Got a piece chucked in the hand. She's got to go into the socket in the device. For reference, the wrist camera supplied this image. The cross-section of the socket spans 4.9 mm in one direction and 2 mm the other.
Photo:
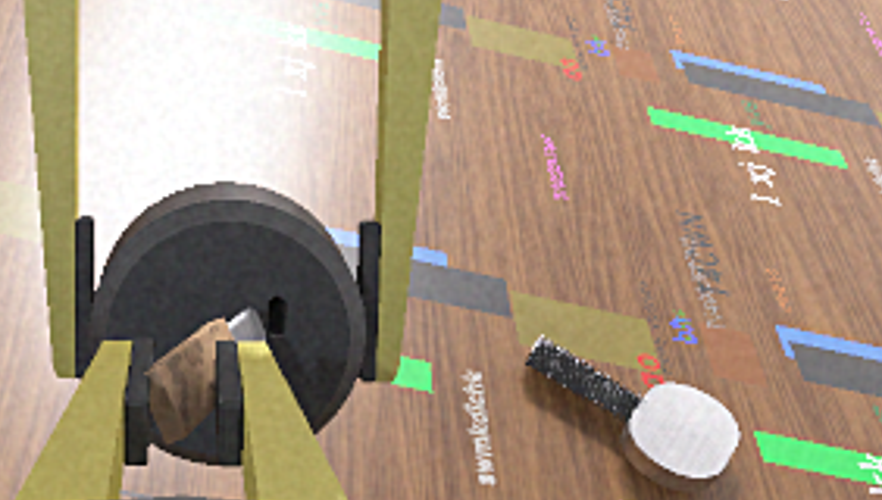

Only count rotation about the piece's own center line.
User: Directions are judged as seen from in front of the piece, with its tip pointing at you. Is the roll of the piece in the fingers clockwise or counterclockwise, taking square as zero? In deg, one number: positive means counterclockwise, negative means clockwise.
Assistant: -25.5
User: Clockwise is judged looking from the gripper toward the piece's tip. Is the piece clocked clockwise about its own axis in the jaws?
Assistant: no
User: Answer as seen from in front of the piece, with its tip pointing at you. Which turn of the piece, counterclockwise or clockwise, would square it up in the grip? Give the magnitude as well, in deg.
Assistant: 25.5° counterclockwise
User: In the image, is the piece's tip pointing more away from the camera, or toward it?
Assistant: away
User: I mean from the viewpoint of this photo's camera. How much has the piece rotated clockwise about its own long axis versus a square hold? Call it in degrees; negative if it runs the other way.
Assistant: -25.5
